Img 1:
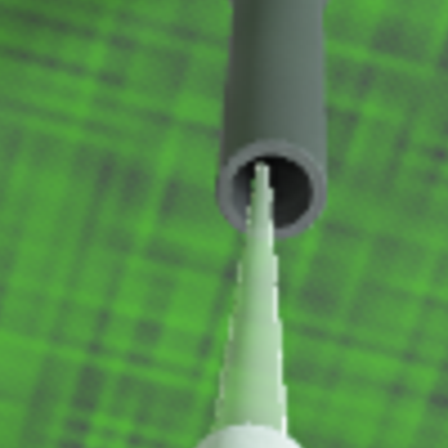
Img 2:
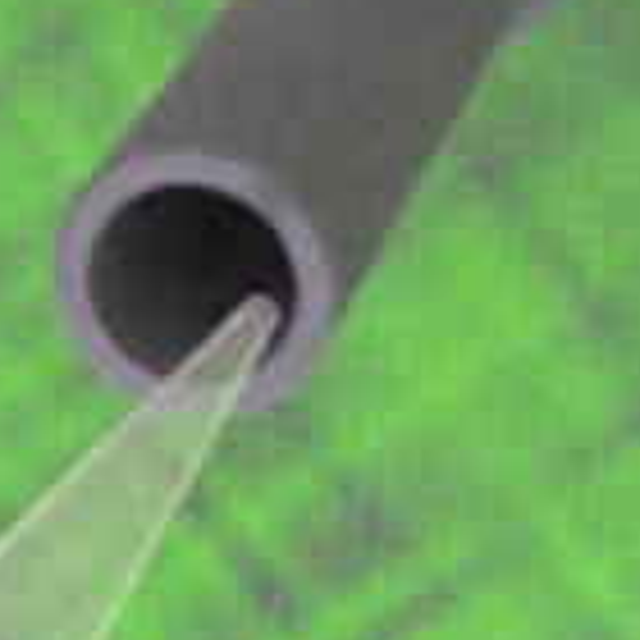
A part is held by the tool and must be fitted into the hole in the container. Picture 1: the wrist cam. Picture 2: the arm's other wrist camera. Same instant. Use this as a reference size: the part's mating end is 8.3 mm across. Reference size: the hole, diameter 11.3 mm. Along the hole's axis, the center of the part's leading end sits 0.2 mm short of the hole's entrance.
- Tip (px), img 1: (262,168)
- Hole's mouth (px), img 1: (271,192)
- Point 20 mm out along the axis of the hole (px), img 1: (268,281)
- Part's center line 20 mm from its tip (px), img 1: (257,260)
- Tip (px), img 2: (262,311)
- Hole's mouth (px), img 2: (192,285)
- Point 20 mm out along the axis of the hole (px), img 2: (93,431)
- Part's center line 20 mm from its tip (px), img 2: (156,449)
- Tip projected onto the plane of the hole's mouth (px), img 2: (263,309)
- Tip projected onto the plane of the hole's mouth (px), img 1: (262,167)
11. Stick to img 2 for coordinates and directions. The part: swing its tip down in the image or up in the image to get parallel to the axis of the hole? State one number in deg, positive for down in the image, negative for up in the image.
-1
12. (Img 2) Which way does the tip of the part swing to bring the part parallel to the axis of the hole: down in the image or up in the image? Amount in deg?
1° up
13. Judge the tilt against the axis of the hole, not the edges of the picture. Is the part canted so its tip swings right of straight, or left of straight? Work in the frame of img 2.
Right
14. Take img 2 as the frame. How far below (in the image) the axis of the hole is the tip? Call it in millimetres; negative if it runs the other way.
+0.9
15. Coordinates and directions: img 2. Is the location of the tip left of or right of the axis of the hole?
Right
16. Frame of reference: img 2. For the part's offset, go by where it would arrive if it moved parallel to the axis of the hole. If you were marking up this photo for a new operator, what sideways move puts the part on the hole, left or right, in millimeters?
Left, 3.8 mm
